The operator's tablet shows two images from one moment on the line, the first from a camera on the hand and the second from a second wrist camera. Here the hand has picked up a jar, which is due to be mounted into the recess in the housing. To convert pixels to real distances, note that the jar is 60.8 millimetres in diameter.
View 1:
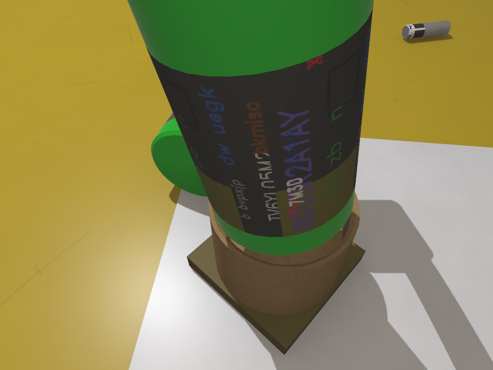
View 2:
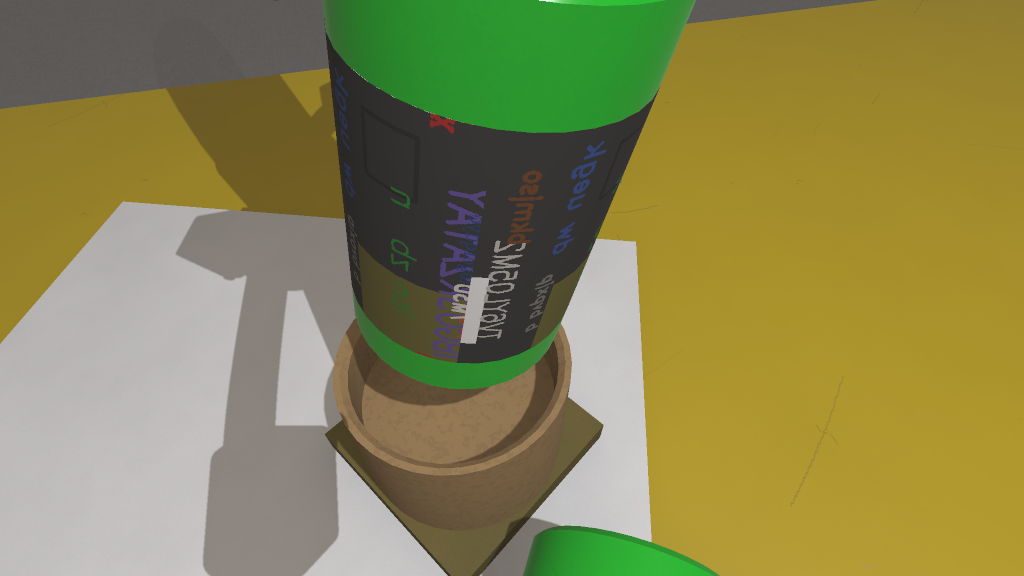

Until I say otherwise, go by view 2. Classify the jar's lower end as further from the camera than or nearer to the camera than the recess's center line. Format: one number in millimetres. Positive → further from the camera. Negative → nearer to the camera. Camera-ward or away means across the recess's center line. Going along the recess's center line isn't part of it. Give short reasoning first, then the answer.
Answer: View 2: lower end at (459,301), recess at (453,357)
View 1: lower end at (282,195), recess at (283,201)
Let g be the gap along the axis, d the offset away from view 2's camera, and s the offset to the right in view 2
s ≈ 4.3 mm
In view 2 it looks 16.4 mm out along the axis: 0.54 g + 0.84 d - 0.02 s = 16.4
In view 1 it looks 2.6 mm out along the axis: 0.6 g - 0.75 d - 0.27 s = 2.6
Solving: g = 17.1 mm, d = 8.6 mm
Answer: 8.6
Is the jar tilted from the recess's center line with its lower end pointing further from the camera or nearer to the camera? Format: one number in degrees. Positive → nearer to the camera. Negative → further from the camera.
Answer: -2
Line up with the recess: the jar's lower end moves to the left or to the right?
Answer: Left
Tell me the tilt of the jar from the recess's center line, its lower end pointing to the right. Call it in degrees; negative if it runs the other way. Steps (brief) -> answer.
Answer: Lower end at (459,301)
50 mm back along its center line: (479,169)
If it were straight, that would be at (442,165)
The difference has a component of 35.8 px to the right
At about 4.4 px/mm, that's 35.8 / 4.4 = 8.1 mm
Its upper end leans asin(8.1 / 50) = 9° that way, so its lower end points to the left
Answer: -9
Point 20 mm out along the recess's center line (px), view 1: (287,175)
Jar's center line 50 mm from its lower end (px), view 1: (268,104)
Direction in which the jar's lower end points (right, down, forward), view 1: [0.17, 0.63, 0.76]
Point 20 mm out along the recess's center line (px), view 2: (447,320)
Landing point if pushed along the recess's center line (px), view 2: (463,333)
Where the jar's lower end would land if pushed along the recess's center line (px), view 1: (279,217)
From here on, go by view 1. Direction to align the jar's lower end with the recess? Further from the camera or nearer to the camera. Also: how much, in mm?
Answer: Further, 9.6 mm
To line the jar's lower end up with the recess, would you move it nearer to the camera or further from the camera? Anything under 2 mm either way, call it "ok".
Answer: Further
